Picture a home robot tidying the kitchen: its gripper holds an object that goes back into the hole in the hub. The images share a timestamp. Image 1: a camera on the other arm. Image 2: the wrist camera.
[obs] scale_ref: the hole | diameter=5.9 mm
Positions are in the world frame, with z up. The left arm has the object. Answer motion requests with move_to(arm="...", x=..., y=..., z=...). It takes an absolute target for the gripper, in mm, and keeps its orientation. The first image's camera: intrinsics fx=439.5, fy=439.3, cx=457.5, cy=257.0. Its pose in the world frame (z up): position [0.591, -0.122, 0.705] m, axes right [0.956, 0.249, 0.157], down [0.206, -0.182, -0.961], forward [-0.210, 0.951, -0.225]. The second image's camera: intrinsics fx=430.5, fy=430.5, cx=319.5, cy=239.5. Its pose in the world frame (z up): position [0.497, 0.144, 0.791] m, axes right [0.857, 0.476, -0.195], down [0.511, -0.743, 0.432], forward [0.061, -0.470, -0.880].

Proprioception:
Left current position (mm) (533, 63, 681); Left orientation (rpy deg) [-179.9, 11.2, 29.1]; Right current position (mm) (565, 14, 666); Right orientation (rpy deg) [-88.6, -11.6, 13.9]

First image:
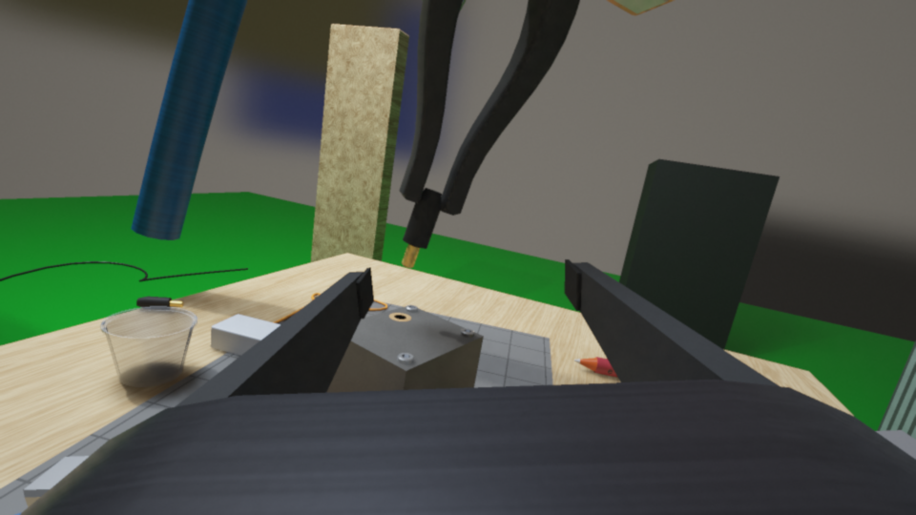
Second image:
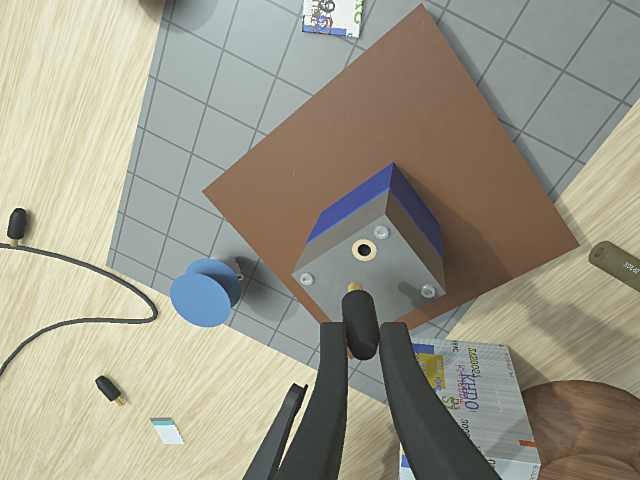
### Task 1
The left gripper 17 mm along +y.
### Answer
move_to(arm="left", x=533, y=80, z=681)
